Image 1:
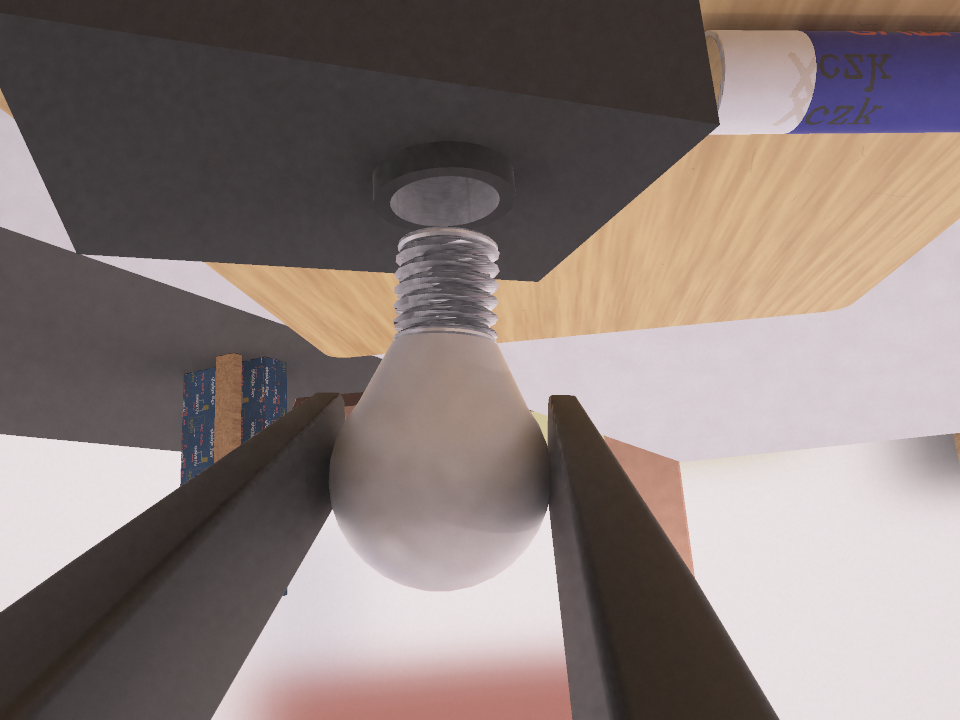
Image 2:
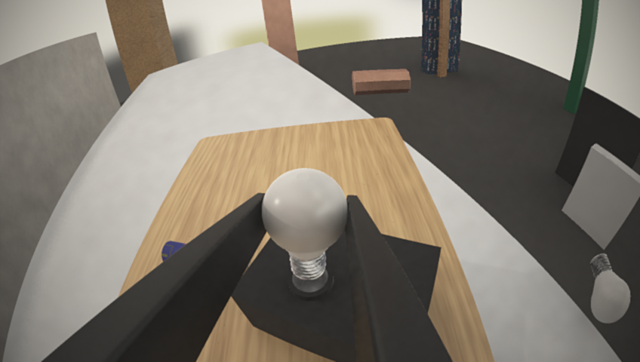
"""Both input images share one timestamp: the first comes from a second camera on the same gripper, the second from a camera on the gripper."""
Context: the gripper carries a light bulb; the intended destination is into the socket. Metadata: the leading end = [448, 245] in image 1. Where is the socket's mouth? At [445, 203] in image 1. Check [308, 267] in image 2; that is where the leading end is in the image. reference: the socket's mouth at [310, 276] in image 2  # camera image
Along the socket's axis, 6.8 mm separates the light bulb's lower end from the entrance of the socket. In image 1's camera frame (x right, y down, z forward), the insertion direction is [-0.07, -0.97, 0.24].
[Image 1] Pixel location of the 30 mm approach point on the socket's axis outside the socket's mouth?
[456, 381]
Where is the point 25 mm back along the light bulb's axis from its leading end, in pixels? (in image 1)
[443, 396]
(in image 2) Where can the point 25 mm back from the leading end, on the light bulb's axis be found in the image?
[306, 232]
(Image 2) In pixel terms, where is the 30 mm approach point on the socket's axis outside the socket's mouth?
[301, 239]
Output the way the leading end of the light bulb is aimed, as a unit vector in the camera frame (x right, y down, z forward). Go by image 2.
[0.01, 0.80, 0.60]
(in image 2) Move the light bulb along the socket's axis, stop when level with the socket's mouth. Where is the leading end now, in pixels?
[310, 274]
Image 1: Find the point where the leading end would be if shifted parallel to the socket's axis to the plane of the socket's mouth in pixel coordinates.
[445, 206]
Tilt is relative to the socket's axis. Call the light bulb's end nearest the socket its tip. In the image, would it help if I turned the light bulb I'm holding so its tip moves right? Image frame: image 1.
No
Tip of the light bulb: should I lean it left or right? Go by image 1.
Left.
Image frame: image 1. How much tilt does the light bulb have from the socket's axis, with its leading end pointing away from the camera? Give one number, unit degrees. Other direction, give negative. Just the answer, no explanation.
-1.8
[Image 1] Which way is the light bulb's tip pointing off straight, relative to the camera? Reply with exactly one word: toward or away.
toward
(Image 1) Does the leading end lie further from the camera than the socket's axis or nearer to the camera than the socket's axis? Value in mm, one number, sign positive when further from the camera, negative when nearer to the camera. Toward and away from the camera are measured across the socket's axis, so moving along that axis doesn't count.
1.4
